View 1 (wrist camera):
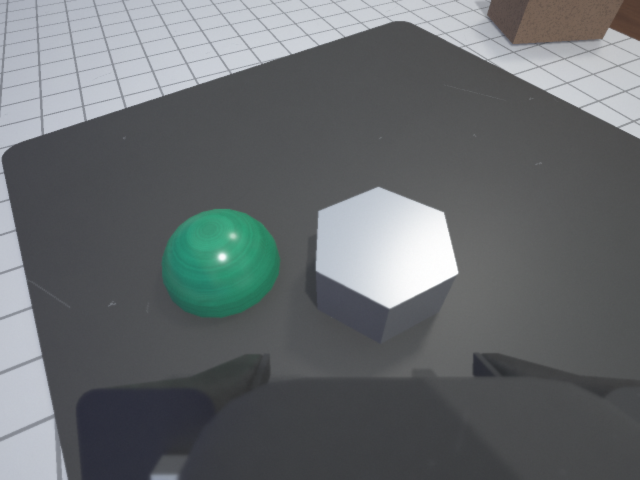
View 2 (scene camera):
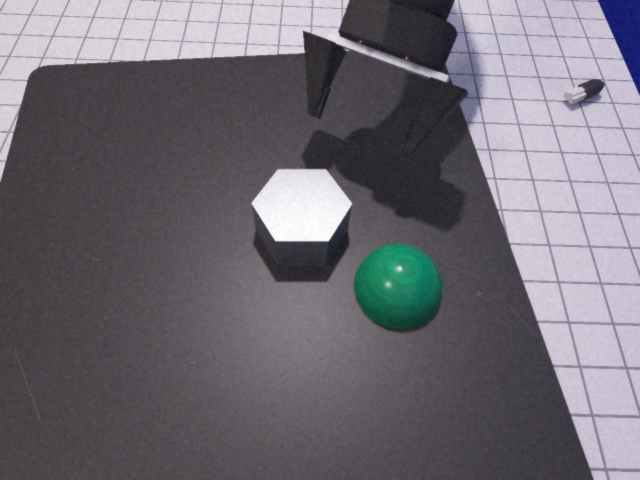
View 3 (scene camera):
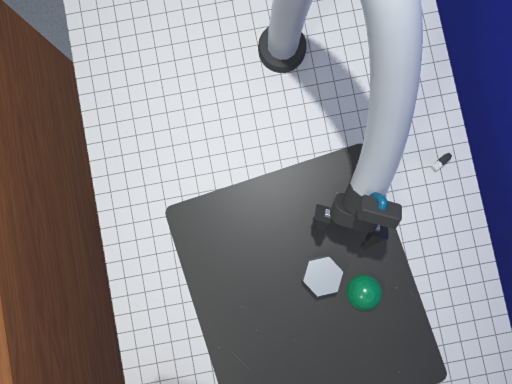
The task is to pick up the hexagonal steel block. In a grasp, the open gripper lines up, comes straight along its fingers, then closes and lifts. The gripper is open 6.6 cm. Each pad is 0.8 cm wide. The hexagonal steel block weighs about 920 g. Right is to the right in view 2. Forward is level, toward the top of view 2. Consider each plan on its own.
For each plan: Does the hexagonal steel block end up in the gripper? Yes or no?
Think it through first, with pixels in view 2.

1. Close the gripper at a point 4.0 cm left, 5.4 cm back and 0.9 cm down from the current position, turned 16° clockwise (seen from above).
Open fingertips: [270, 173] and [338, 227]
Their height above the table: 4.3 cm
Way in: clear.
Between the pads: nothing. They close 0.6 cm to the side of it.
Answer: No

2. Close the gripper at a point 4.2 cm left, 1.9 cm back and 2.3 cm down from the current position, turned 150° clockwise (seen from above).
Open fingertips: [257, 173] and [344, 171]
Their height above the table: 2.9 cm
Way in: clear.
The fingers overlap it by 1.3 cm from their tips.
They meet a corner or a slope.
That's too steep for friction to hold.
Answer: No
